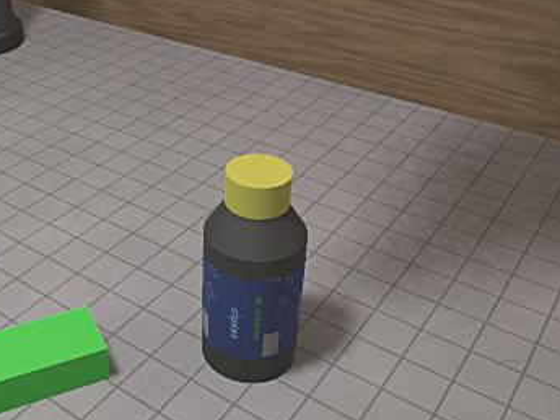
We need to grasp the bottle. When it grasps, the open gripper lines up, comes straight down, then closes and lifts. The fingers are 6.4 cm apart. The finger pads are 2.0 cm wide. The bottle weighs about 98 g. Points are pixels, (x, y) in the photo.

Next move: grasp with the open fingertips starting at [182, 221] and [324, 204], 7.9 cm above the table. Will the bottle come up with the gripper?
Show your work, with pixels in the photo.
Way in: clear.
The fingers overlap it by 2.2 cm from their tips.
Width at the pads: 3.2 cm
Once gripped, the pads press on it about 35° from head-on.
Weight: about 98 g
Center of mass: [252, 277], 0.1 cm horizontally from the middle of where it's gripped
The pads can hold that.
Answer: Yes.
